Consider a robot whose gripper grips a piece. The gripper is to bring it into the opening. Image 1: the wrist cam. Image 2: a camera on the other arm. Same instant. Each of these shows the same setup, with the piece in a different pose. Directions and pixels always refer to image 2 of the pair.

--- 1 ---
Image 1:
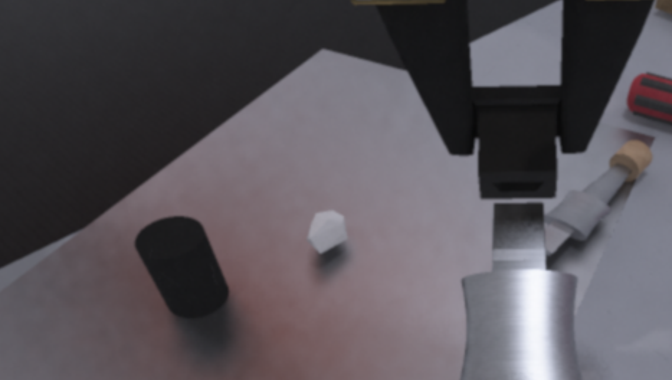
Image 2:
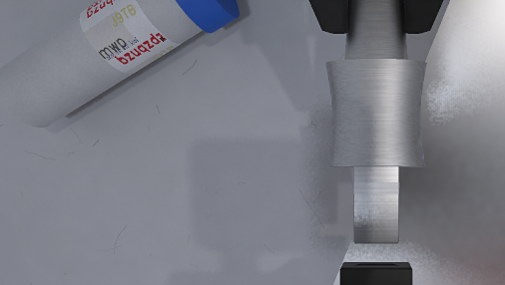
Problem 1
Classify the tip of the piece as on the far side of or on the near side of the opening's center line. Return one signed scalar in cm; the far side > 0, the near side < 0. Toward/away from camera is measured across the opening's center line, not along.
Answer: 0.00

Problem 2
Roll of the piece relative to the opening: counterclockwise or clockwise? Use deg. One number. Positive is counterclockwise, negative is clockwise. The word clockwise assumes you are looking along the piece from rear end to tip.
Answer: 0

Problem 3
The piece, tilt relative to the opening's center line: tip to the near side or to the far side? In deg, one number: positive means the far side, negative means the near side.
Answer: 0

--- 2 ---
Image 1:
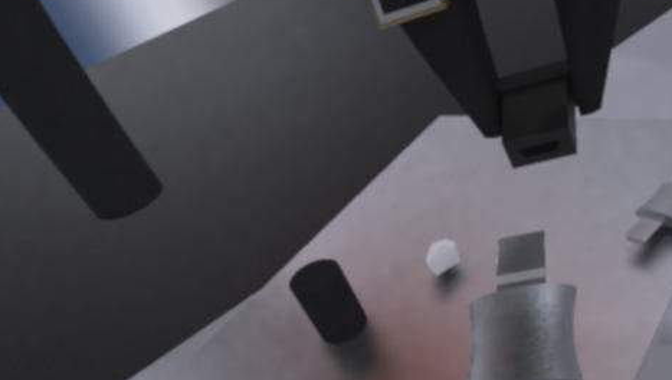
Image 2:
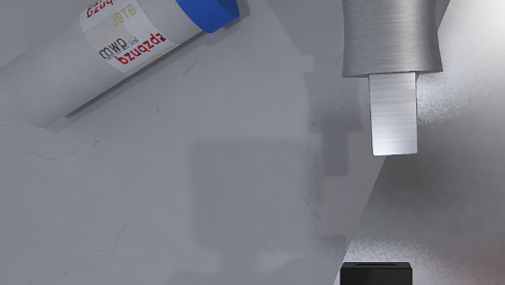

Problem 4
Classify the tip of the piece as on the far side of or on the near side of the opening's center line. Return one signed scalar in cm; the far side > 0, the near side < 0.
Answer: 0.14

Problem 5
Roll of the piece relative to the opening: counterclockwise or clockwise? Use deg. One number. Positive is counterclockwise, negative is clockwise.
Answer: -3

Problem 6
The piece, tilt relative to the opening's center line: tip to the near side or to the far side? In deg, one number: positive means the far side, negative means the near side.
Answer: 7

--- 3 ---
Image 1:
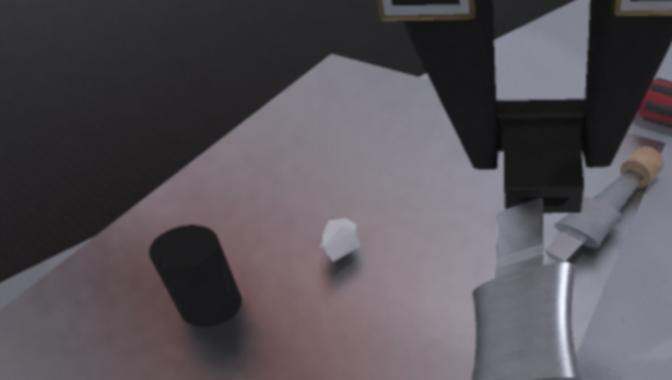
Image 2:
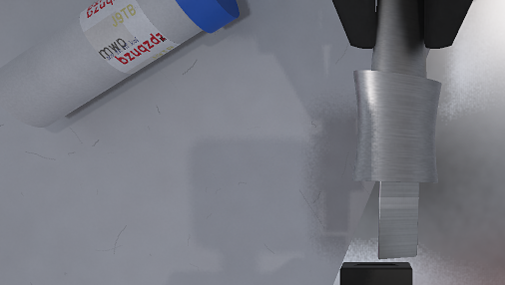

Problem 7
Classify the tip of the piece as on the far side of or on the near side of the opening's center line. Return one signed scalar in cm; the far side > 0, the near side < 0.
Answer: -0.02

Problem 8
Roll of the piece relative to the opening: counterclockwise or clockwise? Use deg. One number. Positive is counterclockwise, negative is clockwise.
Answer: 28

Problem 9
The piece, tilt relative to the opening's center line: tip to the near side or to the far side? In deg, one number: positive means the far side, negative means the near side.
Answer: 1

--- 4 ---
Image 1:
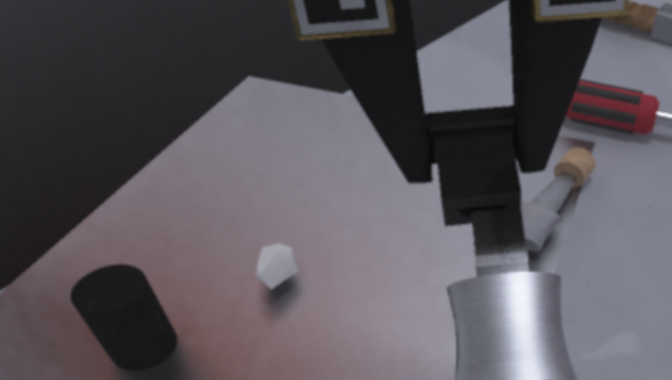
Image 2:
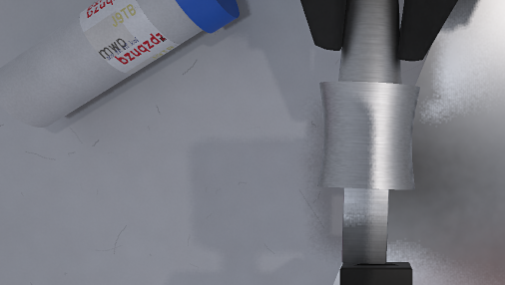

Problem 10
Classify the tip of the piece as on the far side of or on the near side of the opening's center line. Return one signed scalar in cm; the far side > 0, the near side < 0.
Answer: 0.09

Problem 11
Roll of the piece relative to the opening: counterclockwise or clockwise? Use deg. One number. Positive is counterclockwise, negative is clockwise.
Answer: 2

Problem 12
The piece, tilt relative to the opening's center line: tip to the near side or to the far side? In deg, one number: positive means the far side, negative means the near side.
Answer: 2

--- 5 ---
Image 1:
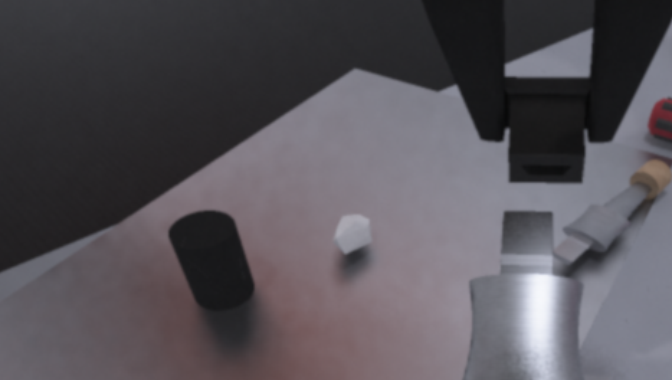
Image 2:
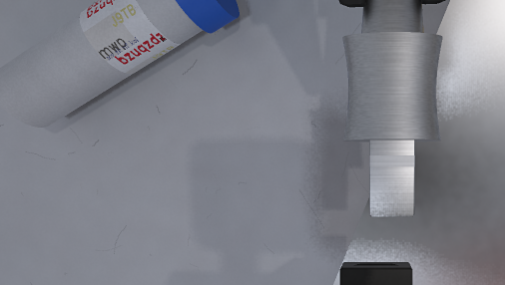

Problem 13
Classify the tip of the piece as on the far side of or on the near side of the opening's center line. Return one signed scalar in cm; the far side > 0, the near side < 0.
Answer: 0.17

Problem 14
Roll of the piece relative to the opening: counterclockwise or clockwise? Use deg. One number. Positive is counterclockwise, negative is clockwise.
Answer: -1

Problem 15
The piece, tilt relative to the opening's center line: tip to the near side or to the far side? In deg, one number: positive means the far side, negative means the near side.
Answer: 0

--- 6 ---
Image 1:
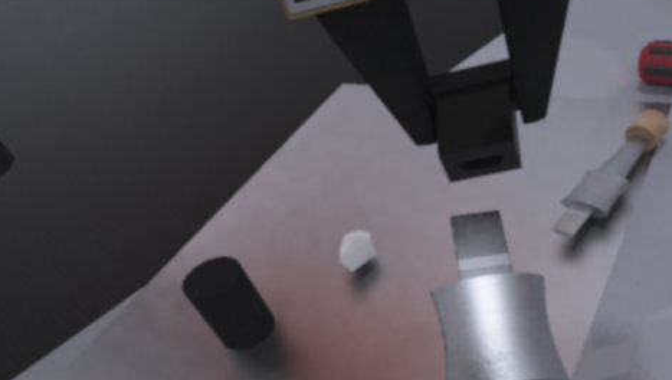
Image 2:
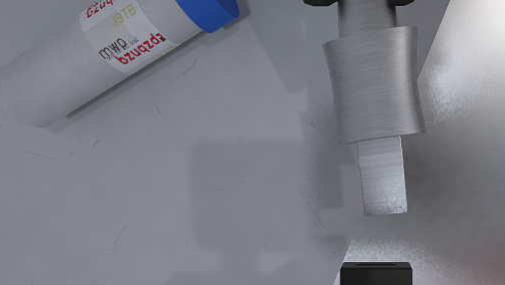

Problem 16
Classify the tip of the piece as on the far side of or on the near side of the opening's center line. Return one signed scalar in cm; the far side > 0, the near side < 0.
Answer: 0.26

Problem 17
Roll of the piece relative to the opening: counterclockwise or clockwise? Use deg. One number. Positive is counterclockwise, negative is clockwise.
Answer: -13

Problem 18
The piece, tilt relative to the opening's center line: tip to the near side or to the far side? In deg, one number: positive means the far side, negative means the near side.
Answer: 1
